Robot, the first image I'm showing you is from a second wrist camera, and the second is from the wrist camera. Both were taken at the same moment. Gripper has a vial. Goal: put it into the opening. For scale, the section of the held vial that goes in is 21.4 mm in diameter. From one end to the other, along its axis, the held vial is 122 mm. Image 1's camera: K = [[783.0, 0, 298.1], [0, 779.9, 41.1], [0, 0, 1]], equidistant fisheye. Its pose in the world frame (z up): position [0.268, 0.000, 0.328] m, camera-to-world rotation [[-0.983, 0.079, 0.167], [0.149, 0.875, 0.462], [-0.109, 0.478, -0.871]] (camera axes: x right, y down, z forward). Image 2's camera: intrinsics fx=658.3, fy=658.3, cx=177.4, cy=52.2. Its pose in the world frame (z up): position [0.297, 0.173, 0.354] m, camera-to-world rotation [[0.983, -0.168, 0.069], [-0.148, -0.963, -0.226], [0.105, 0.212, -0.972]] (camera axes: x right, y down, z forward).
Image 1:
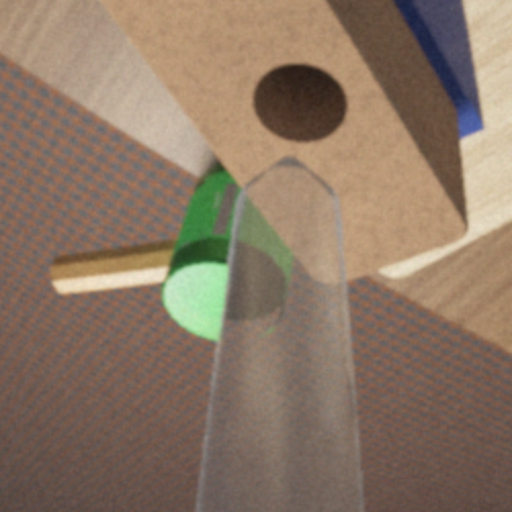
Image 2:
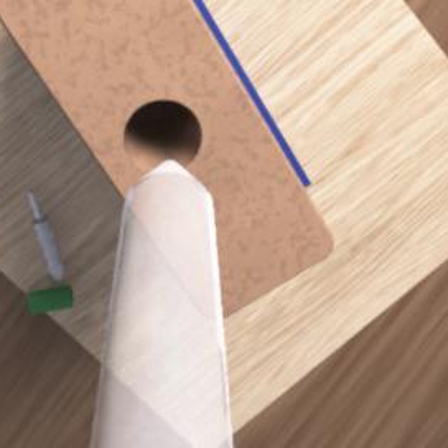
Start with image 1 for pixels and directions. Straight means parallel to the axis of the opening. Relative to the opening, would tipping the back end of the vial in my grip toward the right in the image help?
No
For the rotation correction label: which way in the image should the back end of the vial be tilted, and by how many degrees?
Left, 5°
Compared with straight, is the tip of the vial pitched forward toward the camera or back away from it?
The tip is pitched back away from the camera.
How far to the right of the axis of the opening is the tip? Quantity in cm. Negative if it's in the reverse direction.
0.04
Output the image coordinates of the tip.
(289, 166)
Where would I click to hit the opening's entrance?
(299, 104)
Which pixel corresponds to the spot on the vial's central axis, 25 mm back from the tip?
(287, 228)
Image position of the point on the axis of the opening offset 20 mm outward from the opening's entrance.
(290, 151)
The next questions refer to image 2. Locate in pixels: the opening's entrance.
(162, 137)
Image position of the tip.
(169, 169)
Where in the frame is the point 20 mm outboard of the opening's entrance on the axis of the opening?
(168, 162)
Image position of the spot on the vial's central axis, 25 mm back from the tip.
(167, 224)
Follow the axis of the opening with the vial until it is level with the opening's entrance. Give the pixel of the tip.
(161, 137)
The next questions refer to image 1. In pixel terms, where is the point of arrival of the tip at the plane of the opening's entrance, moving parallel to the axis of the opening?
(301, 104)
